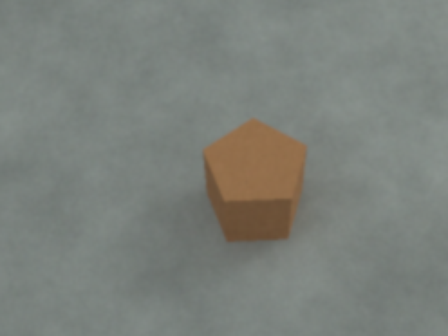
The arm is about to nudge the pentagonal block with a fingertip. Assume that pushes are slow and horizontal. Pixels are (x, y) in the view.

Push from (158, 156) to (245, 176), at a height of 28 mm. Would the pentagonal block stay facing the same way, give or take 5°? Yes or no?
Yes
